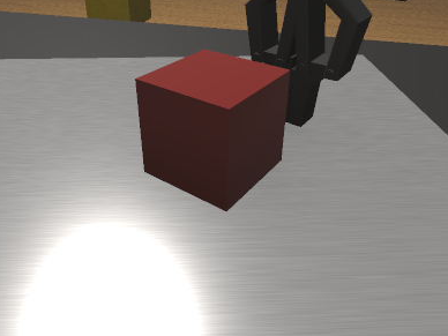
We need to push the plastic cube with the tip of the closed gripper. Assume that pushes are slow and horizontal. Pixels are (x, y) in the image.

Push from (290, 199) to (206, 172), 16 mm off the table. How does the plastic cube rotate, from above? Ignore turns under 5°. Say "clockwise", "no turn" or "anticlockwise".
clockwise

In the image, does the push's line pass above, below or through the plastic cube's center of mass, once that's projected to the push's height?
Below it

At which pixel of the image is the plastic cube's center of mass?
(214, 122)
